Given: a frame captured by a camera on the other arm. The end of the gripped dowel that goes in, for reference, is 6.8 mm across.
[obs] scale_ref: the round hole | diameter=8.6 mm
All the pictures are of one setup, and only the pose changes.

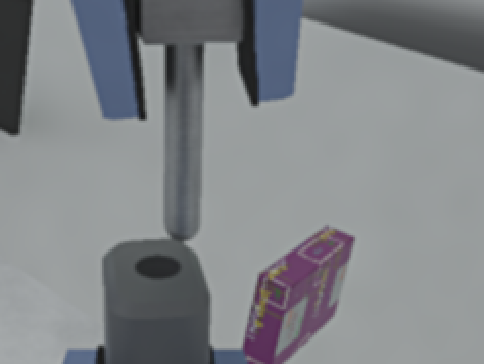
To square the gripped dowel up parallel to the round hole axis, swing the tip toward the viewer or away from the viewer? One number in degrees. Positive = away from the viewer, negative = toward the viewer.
0

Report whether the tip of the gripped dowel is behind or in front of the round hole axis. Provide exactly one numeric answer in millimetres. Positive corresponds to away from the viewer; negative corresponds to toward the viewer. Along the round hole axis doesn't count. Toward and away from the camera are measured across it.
2.4
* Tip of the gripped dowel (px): [182, 239]
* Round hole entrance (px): [157, 266]
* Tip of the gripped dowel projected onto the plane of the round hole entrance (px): [181, 260]

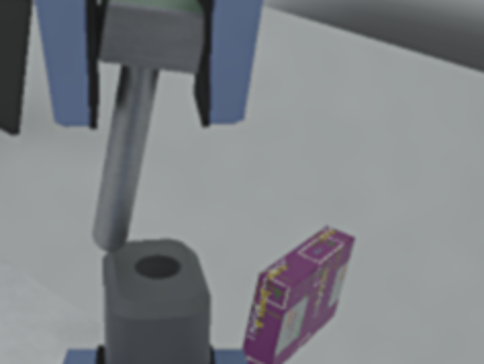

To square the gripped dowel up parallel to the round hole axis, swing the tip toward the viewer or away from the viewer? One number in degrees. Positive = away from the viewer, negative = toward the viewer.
-3

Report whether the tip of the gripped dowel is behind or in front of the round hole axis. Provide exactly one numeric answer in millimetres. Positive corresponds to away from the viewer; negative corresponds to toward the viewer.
4.6
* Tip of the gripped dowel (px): [107, 248]
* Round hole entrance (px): [157, 266]
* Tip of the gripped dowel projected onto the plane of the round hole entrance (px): [107, 255]

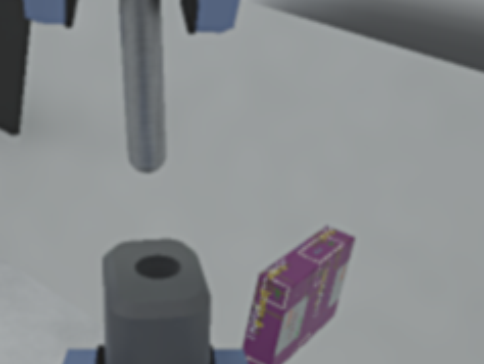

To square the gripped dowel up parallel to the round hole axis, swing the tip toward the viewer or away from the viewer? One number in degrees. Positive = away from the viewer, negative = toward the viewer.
-5

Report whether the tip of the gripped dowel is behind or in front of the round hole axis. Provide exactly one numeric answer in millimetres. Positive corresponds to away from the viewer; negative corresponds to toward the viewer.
-0.1
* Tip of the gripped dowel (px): [147, 170]
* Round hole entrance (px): [157, 266]
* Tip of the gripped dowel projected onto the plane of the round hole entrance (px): [148, 267]

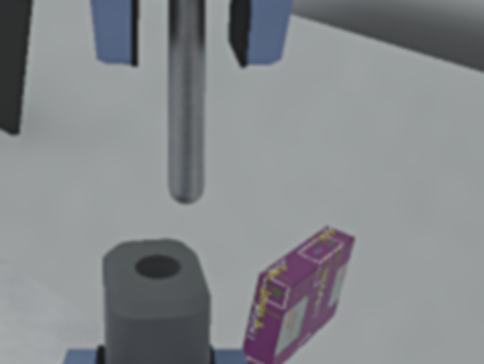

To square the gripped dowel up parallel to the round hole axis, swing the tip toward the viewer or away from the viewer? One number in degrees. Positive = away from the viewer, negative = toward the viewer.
6

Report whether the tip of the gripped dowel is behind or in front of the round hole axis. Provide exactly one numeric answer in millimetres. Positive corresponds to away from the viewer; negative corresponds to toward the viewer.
6.0
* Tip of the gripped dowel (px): [186, 203]
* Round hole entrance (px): [157, 266]
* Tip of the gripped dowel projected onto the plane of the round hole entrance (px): [185, 250]

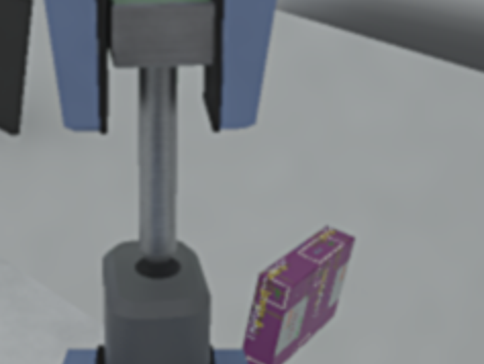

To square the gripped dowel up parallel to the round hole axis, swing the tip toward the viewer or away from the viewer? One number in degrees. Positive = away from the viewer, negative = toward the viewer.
0

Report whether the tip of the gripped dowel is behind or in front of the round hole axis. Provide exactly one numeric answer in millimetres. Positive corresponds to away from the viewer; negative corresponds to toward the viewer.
0.0
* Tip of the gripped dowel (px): [157, 260]
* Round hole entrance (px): [157, 266]
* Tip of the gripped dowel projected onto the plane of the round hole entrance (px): [157, 266]

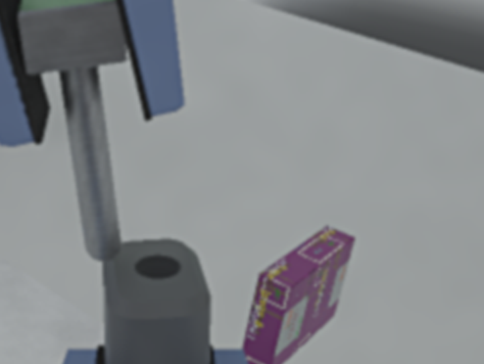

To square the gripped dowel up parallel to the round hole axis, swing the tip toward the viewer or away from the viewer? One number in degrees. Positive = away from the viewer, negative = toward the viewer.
0

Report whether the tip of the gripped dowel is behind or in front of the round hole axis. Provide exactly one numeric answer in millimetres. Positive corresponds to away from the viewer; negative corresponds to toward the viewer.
1.9
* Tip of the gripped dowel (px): [105, 258]
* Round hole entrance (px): [157, 266]
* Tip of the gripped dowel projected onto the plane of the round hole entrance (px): [105, 262]

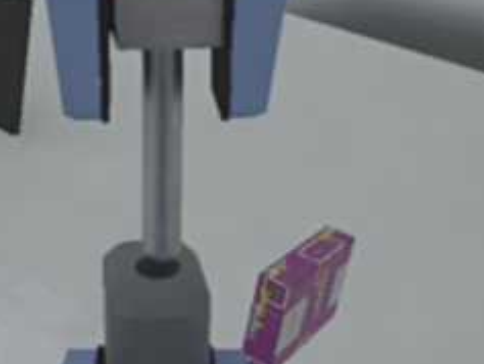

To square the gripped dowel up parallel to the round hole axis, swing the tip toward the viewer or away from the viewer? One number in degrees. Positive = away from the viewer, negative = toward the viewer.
2

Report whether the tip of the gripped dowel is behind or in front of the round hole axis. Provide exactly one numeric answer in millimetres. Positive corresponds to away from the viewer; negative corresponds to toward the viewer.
-6.3
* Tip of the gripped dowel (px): [161, 259]
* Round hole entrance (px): [157, 266]
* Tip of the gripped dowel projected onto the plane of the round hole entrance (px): [161, 285]

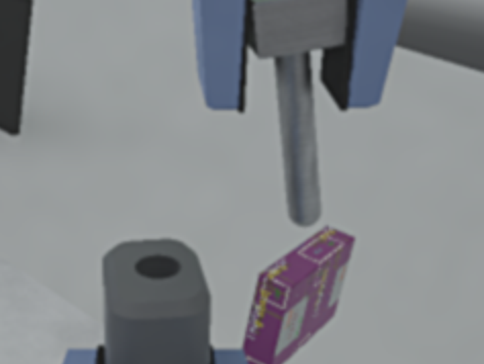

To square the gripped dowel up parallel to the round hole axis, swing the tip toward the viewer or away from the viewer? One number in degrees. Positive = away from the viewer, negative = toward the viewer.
-4

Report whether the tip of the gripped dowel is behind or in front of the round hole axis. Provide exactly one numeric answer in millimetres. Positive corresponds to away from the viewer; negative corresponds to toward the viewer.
18.8
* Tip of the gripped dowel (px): [305, 224]
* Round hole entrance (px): [157, 266]
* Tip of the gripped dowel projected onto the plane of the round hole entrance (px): [305, 226]
